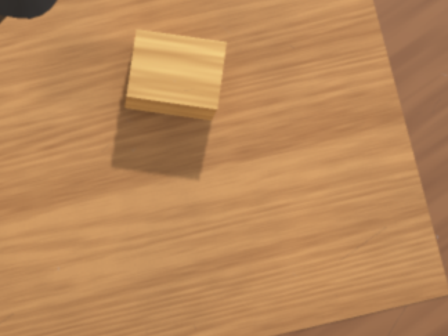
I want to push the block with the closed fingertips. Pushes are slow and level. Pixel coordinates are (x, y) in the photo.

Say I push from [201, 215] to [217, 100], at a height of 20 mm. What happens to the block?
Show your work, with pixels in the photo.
In the photo, it goes mostly up.
The center of mass is at [174, 75].
The push's line passes right of the center of mass.
Pushing up, right of the center of mass, turns it counterclockwise.
Answer: It slides, and turns counterclockwise by about 25° (seen from above).
